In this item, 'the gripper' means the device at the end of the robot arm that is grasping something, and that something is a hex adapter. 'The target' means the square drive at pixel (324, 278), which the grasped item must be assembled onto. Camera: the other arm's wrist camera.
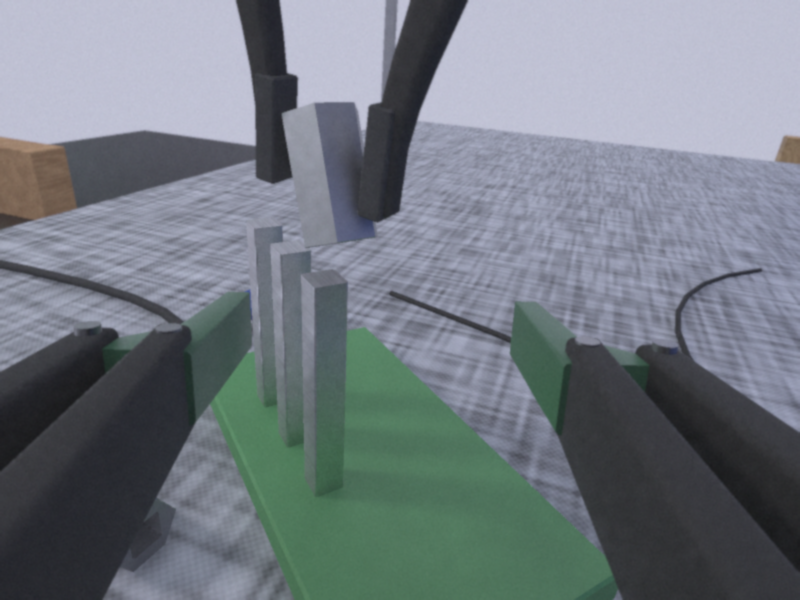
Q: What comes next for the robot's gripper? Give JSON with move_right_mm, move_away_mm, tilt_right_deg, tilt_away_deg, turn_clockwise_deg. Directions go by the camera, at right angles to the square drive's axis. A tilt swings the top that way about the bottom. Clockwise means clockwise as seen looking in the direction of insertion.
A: {"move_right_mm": -4.7, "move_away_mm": -11.0, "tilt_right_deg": 10, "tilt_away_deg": -20, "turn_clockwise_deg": 29}
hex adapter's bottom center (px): (342, 242)
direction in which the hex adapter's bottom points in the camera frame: [0.15, 0.98, 0.12]
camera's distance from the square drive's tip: 13.8 cm
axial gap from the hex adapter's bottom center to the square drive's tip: 5.8 mm
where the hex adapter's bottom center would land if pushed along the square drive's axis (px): (342, 262)
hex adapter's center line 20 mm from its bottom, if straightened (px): (344, 169)
